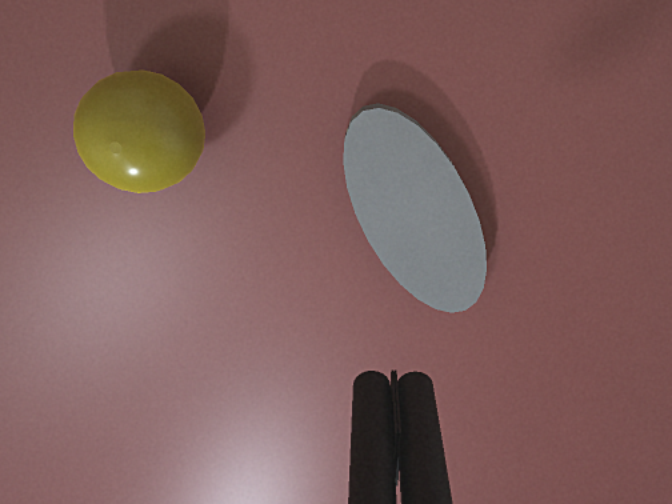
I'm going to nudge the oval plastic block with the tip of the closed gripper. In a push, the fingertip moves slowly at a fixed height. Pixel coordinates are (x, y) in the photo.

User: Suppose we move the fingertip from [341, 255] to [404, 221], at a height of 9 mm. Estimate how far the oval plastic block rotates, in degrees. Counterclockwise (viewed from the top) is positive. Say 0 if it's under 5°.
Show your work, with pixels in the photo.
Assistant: In the photo, it goes mostly right.
The center of mass is at [416, 213].
The push's line passes through the center of mass.
Pushing right, through the center of mass, slides it with almost no turn.
Answer: 0
